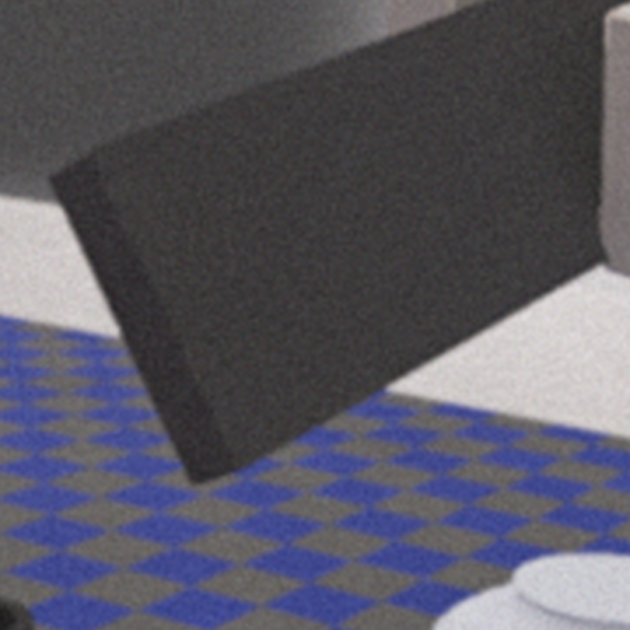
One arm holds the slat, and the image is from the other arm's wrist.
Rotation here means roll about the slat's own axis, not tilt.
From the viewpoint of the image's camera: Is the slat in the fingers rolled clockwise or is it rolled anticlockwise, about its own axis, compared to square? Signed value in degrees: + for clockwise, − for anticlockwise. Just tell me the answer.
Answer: -31
